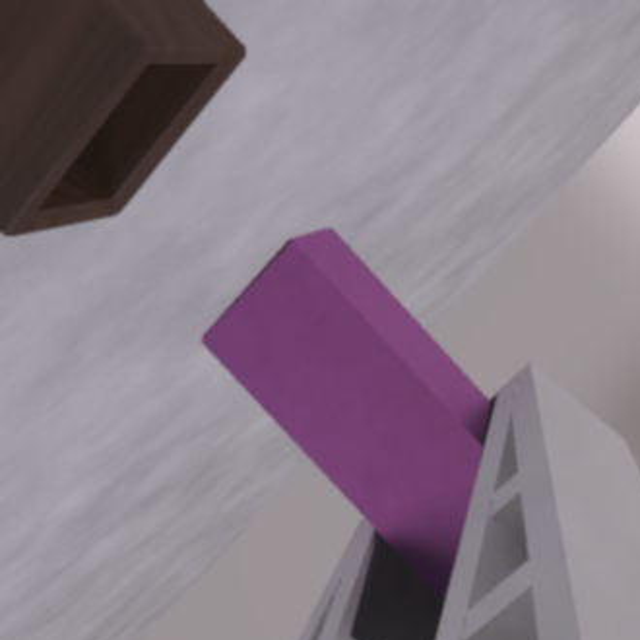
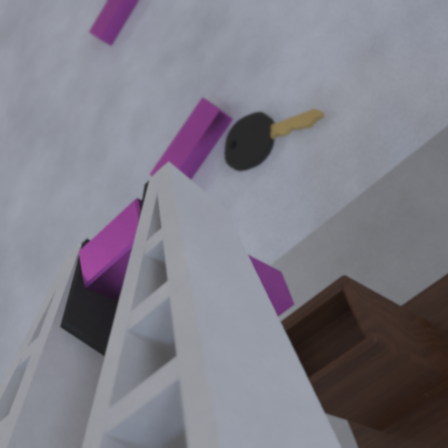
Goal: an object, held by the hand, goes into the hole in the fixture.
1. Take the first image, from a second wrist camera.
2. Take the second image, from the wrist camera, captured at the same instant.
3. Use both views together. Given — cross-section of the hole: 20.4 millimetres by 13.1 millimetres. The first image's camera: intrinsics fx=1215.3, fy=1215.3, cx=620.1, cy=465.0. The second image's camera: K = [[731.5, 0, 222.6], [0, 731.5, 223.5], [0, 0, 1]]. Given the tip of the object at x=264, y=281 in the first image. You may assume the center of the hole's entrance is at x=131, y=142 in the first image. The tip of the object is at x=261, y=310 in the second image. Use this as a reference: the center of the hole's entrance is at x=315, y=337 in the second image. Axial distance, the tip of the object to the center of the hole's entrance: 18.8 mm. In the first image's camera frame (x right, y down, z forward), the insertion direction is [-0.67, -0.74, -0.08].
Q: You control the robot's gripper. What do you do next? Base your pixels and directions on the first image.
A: It's lined up and straight, so push it straight in.
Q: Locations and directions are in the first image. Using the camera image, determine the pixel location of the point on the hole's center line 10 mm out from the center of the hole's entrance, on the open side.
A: x=199, y=217
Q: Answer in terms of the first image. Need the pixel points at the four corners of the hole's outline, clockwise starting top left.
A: x=147, y=70, x=224, y=68, x=116, y=203, x=34, y=219
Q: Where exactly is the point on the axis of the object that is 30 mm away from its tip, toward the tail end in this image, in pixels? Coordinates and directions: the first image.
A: x=461, y=495
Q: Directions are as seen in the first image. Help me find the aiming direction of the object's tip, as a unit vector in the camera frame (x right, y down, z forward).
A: [-0.67, -0.74, -0.08]
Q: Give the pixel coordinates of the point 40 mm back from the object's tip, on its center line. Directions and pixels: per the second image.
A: x=112, y=244
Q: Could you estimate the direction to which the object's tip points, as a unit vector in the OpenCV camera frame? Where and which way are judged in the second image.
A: [0.66, 0.36, 0.66]
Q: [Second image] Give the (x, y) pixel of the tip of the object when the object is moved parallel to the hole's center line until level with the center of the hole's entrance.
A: x=314, y=333
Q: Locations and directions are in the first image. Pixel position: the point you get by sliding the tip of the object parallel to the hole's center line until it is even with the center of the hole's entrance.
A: x=136, y=143
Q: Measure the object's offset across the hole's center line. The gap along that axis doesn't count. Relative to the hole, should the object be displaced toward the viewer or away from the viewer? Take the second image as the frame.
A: Toward the viewer
